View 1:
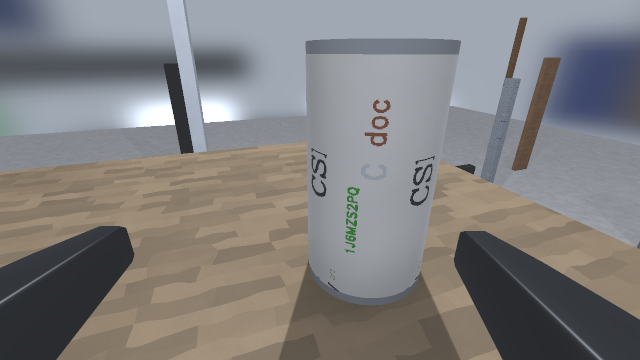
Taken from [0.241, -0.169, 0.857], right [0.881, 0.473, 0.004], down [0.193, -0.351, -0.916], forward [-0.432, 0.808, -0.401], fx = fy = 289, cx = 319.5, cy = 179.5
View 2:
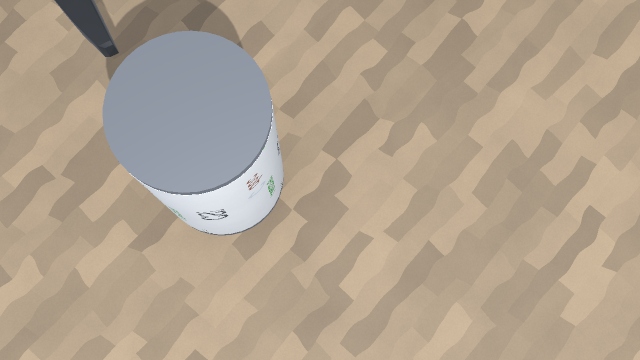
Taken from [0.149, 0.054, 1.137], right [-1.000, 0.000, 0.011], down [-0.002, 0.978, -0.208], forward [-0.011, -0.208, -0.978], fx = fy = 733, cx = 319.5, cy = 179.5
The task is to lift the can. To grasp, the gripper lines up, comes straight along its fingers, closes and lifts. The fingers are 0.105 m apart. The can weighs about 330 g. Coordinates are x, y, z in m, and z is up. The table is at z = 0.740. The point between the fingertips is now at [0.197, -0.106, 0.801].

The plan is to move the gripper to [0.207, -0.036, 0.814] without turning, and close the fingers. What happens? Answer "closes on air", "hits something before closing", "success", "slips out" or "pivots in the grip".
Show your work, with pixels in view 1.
Open fingertips: [279, 149] and [496, 151]
Their height above the table: 0.074 m
Way in: clear.
The fingers overlap it by 0.025 m from their tips.
Width at the pads: 0.063 m
Once gripped, the pads press on it about 15° from head-on.
Weight: about 330 g
Center of mass: [369, 169]
The pads can hold that.
Answer: success
